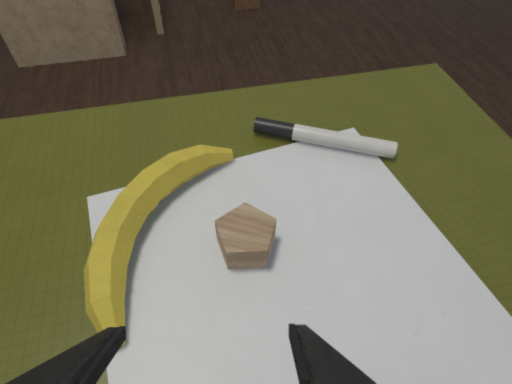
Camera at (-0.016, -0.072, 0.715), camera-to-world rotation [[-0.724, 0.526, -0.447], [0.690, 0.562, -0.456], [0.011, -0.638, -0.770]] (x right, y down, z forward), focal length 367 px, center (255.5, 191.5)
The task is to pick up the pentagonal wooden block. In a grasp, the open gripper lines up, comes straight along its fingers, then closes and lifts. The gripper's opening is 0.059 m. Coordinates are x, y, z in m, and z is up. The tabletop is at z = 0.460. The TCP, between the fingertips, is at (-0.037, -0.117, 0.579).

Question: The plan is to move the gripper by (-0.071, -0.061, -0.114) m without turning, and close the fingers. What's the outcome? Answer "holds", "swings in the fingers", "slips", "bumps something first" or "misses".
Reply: holds
